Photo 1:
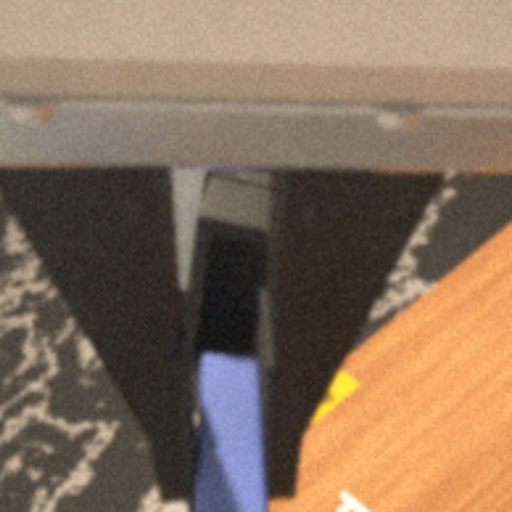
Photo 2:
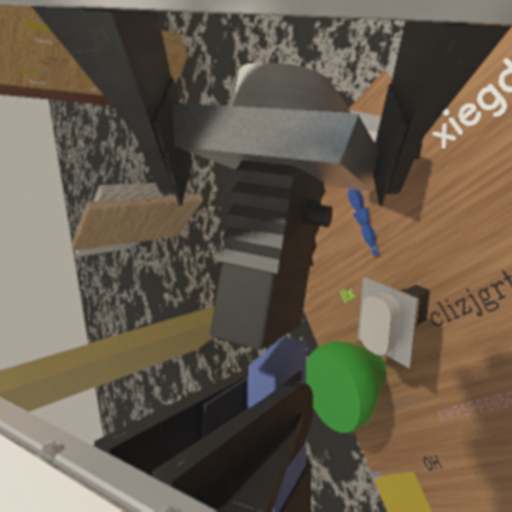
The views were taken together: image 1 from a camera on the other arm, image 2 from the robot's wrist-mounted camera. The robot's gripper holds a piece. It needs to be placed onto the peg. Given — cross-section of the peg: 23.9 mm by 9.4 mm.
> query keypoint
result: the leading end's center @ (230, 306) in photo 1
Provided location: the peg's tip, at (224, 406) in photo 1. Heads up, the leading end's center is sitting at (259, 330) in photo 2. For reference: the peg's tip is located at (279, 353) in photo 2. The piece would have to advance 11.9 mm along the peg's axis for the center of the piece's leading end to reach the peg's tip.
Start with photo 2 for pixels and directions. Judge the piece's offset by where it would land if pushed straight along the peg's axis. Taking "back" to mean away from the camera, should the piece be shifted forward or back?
back
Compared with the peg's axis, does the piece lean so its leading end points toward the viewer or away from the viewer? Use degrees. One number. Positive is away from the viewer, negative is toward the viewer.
-4.9
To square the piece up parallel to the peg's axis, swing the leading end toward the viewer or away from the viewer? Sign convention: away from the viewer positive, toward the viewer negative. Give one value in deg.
4.9
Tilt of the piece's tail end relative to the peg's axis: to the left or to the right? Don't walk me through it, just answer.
Right
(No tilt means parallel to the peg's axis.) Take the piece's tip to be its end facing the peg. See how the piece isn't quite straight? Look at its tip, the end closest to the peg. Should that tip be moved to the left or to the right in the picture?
Right
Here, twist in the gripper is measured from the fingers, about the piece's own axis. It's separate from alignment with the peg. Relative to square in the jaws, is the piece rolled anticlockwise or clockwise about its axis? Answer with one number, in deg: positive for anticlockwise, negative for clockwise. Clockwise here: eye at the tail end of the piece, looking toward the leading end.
-22.4
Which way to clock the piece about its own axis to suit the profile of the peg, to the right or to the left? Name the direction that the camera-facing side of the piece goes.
Left
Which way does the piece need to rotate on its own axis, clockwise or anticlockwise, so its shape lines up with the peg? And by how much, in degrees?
Clockwise, 4.0°
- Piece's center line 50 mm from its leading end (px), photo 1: (246, 206)
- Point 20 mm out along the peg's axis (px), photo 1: (223, 335)
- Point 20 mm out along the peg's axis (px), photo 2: (280, 290)
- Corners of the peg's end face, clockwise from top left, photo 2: (247, 366), (283, 336), (307, 341), (275, 372)
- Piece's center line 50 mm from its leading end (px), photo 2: (288, 164)
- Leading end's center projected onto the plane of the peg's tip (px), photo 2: (259, 371)
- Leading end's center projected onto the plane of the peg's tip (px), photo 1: (230, 350)
